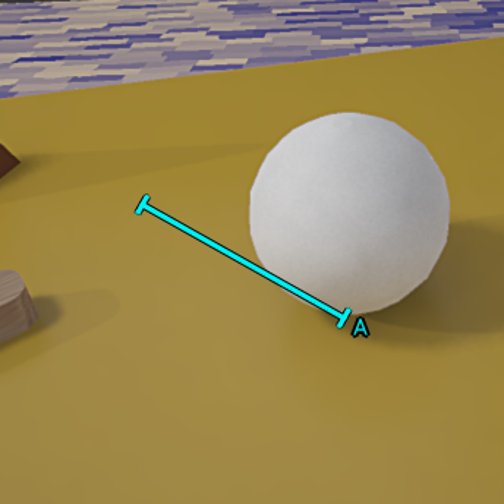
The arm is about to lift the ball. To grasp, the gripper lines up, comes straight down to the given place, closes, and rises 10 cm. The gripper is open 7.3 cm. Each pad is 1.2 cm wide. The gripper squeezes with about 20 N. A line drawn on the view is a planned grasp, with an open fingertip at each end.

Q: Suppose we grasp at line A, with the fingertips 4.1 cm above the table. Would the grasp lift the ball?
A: No.
